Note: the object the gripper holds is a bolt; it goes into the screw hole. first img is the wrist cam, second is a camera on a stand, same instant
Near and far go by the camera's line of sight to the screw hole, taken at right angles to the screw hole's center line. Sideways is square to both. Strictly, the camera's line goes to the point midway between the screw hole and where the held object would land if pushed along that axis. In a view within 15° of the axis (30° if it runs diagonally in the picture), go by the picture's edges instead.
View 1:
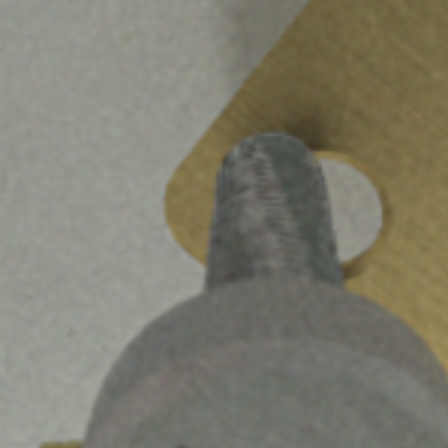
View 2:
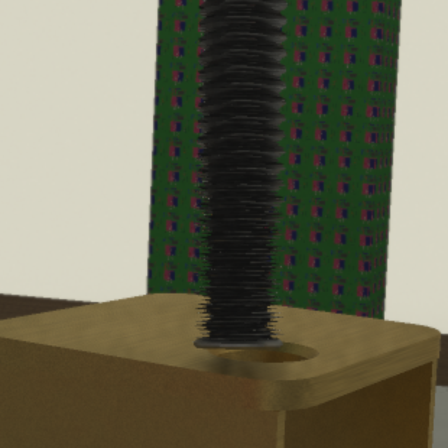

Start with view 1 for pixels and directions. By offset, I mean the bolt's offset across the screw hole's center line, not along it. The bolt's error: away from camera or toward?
Toward the camera.
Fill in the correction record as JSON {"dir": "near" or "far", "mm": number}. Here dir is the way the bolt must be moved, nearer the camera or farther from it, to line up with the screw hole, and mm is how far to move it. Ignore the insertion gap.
{"dir": "far", "mm": 2.3}
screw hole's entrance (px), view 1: (324, 218)
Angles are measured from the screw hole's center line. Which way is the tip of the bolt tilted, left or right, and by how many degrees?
Left, 7.8 degrees
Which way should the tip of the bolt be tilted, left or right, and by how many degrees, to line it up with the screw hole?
Right, 7.8 degrees
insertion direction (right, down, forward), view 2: [-0.05, 1.00, 0.07]
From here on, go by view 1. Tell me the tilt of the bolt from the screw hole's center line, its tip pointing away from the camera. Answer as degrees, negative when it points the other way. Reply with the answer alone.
+4.4
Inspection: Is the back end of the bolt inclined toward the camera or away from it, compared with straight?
The back end is inclined 4.4° toward the camera.
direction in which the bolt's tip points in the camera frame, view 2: [-0.01, 1.00, -0.08]
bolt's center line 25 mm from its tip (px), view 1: (272, 223)
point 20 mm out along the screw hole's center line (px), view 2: (267, 262)
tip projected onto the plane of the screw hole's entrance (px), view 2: (237, 359)
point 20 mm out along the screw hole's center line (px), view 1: (311, 252)
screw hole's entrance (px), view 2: (263, 350)
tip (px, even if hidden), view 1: (271, 184)
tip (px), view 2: (238, 347)
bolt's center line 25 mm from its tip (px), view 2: (239, 232)
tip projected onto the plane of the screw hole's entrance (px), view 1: (273, 180)
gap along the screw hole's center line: 2.5 mm
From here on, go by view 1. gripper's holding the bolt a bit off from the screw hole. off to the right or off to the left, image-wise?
to the left
